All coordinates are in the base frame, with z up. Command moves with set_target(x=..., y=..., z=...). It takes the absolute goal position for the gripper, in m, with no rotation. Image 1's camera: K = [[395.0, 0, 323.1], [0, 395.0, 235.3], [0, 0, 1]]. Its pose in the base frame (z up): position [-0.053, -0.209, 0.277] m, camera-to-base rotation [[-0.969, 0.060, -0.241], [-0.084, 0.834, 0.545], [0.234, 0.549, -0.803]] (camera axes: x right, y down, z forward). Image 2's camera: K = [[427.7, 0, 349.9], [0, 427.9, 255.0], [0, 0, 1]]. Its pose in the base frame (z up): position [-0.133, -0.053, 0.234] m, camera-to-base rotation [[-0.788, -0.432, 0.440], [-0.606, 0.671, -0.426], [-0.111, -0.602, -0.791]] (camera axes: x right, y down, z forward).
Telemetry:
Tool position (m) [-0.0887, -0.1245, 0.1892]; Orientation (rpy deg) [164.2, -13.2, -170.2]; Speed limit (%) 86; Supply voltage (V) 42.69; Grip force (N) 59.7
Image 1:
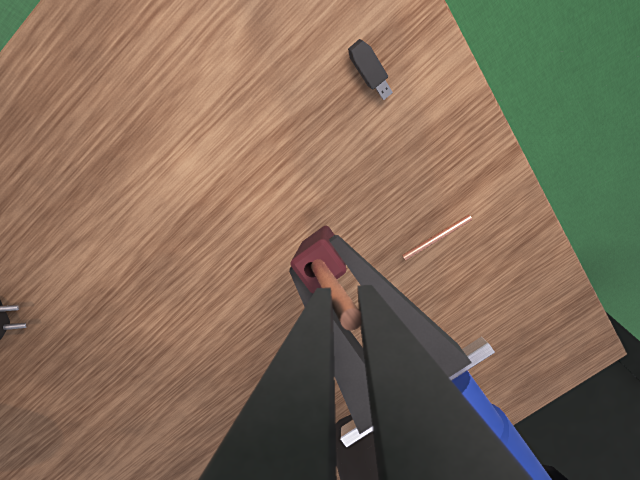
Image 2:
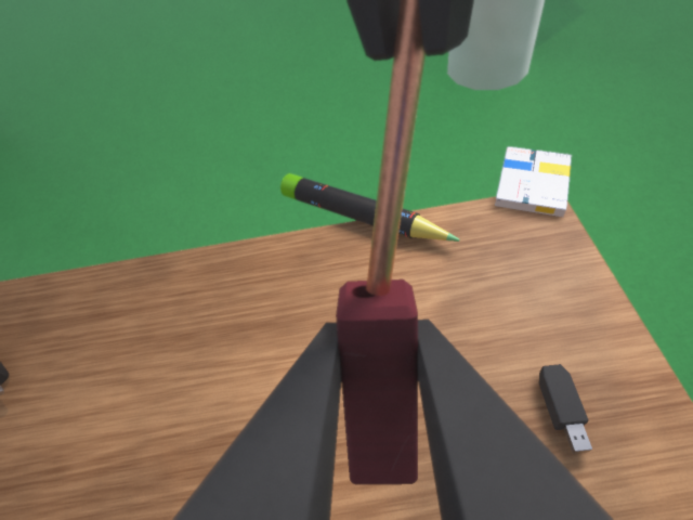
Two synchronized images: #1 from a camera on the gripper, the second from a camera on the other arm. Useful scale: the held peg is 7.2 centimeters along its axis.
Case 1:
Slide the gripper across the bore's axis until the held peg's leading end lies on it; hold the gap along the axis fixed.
set_target(x=-0.0859, y=-0.1226, z=0.1892)
